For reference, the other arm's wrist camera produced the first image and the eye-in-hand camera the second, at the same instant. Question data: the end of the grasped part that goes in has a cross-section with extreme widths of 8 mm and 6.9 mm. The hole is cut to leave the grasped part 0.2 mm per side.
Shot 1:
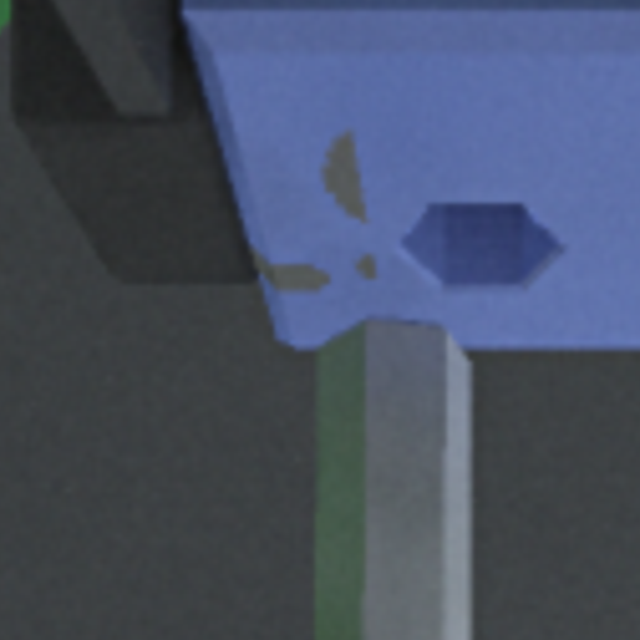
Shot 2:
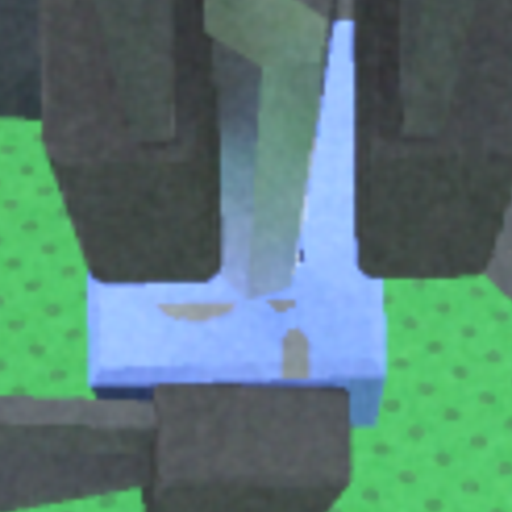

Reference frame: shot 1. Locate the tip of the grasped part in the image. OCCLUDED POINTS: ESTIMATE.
[395, 346]
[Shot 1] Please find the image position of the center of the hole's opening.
[479, 249]
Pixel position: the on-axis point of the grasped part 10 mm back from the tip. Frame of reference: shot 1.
[394, 533]
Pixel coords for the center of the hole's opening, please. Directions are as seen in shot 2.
[261, 236]
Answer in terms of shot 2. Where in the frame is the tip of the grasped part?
[256, 257]
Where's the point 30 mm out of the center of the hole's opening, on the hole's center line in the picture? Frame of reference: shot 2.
[250, 39]
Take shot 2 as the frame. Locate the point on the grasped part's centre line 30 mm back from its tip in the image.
[272, 52]
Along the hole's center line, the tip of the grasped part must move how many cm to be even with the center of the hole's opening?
0.58 cm
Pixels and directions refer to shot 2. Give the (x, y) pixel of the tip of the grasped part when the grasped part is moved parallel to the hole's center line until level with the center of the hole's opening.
[258, 284]
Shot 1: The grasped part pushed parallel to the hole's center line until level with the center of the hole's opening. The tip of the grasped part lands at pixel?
[397, 245]
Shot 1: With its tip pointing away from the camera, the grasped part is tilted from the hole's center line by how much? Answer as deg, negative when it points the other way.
-4
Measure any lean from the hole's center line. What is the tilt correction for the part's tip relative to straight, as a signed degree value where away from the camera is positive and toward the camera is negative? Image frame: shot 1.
+4°
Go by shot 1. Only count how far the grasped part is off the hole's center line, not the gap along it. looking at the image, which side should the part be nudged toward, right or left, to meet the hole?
right
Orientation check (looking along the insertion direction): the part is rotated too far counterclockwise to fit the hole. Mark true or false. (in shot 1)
False
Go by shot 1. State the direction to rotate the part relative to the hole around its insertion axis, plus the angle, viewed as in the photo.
counterclockwise, 14°
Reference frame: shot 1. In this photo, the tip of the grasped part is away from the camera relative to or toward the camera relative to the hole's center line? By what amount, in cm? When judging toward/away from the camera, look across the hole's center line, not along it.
Toward, 0.01 cm
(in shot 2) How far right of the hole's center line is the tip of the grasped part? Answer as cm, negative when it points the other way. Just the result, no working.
-0.05
